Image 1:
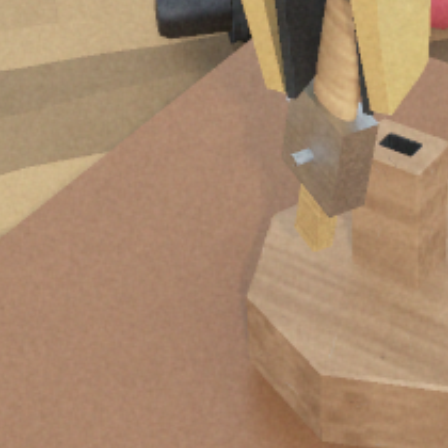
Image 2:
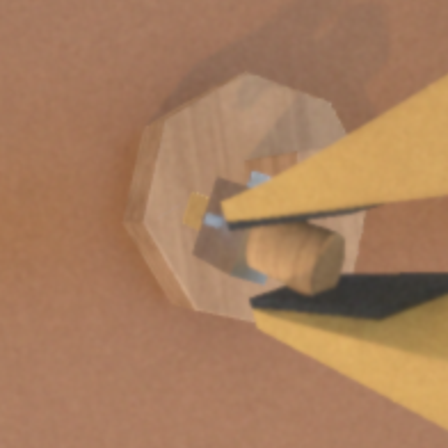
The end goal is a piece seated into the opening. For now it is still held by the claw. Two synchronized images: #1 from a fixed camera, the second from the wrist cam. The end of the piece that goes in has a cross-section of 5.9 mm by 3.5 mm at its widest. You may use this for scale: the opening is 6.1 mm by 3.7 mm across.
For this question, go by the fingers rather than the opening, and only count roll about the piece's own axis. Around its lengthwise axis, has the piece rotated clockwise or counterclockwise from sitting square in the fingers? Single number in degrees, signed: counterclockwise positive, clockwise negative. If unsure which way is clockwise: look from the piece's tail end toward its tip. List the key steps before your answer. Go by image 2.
Across its tip, its midline runs from [189, 224] to [199, 193]
Square in the fingers, that would run from [198, 224] to [191, 193]
So it's rolled about 32° clockwise
Answer: -32

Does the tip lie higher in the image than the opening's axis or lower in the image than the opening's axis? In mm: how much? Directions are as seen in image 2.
Lower, 3.5 mm

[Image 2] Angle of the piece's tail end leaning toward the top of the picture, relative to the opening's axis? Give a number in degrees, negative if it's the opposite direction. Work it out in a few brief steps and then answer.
Tip at [194, 209]
30 mm back along its center line: [267, 240]
If it were straight, that would be at [269, 205]
The difference has a component of 34.8 px toward the bottom of the picture
At about 6.7 px/mm, that's 34.8 / 6.7 = 5.2 mm
Its tail end leans asin(5.2 / 30) = 10° that way, so its tip points toward the top of the picture
Answer: -10

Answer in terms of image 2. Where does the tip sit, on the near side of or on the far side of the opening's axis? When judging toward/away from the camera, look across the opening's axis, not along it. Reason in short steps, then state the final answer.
Image 2: tip at [194, 209], opening at [325, 180]
Image 1: tip at [313, 236], opening at [400, 144]
Let g be the gap along the axis, d the offset away from image 2's camera, and s the offset downward in image 2
s ≈ 3.5 mm
In image 2 it looks -24.0 mm out along the axis: 0.52 g + 0.86 d - 0.02 s = -24.0
In image 1 it looks -14.3 mm out along the axis: 0.81 g + 0.49 d - 0.33 s = -14.3
Solving: g = 1.0 mm, d = -28.4 mm
Answer: Near side

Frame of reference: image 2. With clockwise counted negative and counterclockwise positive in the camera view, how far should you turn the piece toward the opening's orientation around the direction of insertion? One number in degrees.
+24°

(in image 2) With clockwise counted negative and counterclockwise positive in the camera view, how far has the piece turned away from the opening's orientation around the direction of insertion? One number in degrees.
-24°

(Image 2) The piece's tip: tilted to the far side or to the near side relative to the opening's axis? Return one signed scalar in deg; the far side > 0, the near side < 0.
1

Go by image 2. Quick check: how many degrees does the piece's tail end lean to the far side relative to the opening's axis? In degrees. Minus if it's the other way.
-1

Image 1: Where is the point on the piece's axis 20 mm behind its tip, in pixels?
[328, 141]

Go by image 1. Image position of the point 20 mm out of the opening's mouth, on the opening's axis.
[401, 42]

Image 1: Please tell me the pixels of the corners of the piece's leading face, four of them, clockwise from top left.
[293, 227], [312, 220], [333, 246], [313, 253]

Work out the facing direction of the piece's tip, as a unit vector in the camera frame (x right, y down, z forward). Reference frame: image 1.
[-0.09, 0.81, 0.58]

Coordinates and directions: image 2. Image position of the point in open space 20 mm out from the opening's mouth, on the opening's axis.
[383, 175]

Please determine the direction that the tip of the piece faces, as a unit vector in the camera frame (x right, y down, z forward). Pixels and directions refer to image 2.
[-0.44, -0.23, 0.87]

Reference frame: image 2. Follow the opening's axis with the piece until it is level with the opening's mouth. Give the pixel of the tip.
[192, 209]

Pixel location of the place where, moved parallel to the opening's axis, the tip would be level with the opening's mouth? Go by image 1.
[313, 241]
